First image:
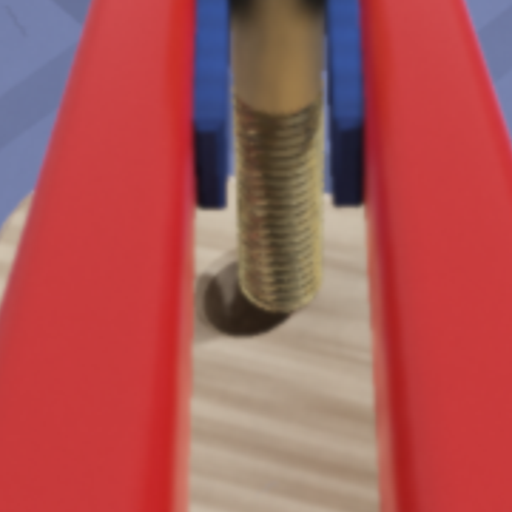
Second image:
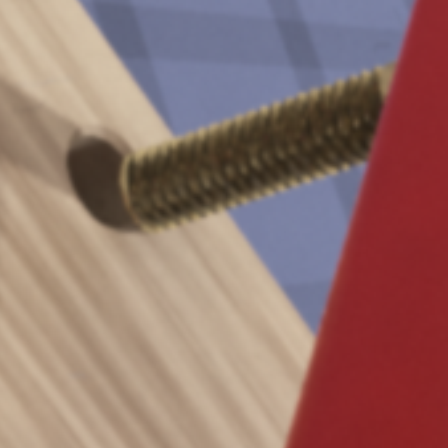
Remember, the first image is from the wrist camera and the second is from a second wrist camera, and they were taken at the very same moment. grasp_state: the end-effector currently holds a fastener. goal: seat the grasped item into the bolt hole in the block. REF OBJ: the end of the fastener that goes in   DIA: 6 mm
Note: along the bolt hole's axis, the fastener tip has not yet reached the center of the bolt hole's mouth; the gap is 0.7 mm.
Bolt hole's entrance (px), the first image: [248, 290]
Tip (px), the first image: [280, 279]
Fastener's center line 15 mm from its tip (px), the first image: [278, 133]
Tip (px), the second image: [142, 193]
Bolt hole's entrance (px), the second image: [109, 178]
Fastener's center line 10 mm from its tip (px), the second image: [269, 150]
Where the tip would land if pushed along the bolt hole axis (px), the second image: [134, 197]
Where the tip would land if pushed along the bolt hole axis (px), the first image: [282, 285]
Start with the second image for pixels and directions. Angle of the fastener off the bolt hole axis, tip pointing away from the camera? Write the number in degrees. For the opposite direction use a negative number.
-7
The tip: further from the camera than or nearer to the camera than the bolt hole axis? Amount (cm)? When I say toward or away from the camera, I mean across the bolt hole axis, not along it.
0.14 cm further
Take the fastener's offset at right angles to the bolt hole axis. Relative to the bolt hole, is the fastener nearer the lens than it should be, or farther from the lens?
Farther
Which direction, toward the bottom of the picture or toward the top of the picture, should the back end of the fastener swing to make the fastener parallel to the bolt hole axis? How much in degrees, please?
9° up
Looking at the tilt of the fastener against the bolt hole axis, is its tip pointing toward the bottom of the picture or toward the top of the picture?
Up
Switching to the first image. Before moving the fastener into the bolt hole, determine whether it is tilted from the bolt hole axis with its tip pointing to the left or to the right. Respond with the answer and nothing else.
Left
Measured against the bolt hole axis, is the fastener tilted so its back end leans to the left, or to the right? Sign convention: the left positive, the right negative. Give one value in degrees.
-11
